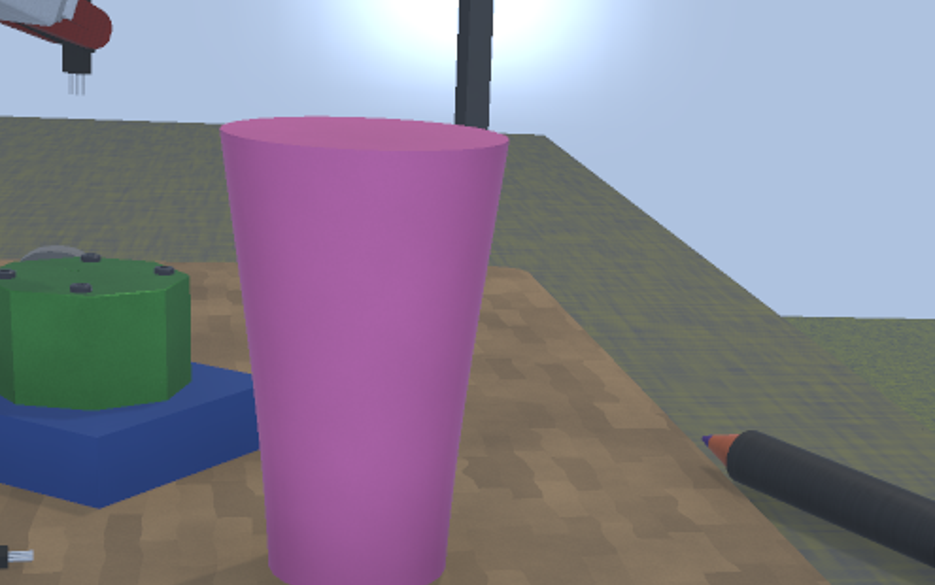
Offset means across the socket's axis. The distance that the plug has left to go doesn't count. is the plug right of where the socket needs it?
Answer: yes
